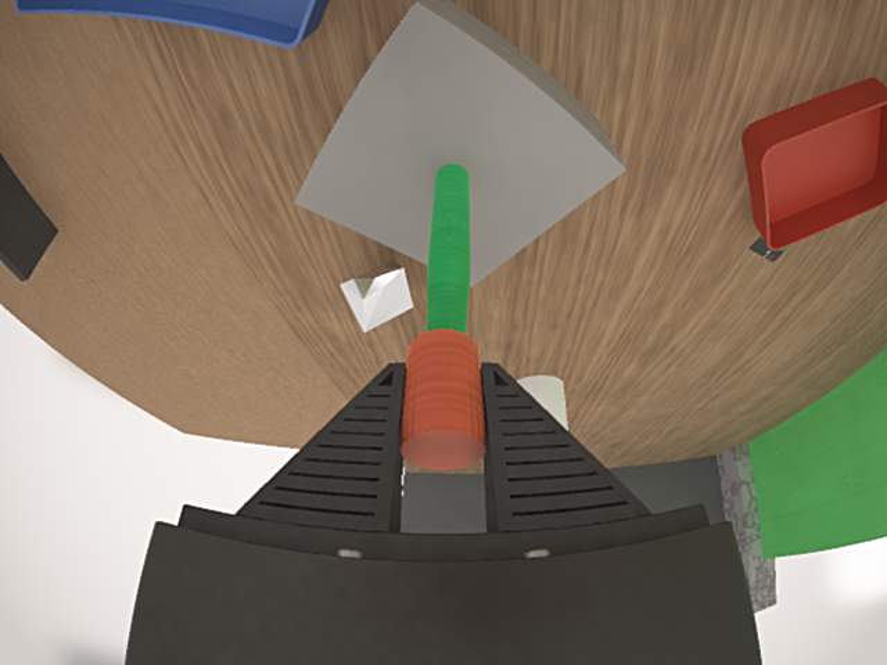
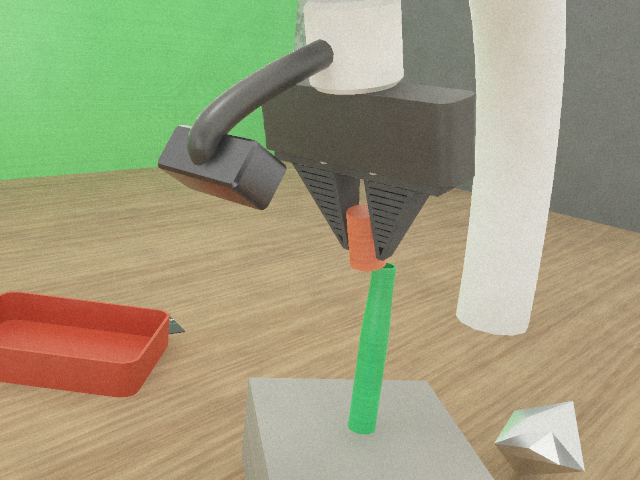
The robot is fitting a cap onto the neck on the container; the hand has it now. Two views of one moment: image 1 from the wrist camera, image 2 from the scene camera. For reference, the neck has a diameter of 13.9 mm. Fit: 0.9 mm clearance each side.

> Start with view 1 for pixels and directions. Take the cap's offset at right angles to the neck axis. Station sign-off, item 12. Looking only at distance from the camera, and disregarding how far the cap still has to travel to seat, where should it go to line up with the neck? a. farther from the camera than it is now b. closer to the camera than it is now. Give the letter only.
a
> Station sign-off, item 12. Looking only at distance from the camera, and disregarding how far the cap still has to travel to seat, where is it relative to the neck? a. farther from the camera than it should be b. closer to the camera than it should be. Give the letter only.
b
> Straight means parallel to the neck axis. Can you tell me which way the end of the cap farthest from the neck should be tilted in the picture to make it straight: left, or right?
Left
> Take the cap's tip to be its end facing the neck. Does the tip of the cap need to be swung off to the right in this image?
Yes.
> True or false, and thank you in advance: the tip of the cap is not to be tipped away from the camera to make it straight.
True
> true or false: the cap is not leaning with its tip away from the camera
false
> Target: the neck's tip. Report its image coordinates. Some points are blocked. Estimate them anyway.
[445, 367]
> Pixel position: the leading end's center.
[443, 354]
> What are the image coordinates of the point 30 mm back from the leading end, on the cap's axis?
[443, 446]
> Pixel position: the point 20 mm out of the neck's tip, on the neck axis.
[442, 424]
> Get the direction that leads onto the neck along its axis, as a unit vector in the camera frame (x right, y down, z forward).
[0.04, -0.85, 0.53]
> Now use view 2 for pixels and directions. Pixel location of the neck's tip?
[384, 265]
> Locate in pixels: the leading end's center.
[368, 263]
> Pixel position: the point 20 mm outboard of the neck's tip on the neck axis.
[389, 231]
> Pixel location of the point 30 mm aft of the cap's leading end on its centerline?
[365, 213]
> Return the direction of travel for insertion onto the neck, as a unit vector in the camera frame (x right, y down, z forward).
[-0.11, 0.96, 0.27]
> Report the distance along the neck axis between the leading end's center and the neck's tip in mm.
3.8 mm
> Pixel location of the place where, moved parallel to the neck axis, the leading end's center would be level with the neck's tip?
[367, 269]
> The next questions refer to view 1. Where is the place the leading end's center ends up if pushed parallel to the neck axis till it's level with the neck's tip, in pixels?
[443, 342]
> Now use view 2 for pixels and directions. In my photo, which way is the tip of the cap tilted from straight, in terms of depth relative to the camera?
Away from the camera
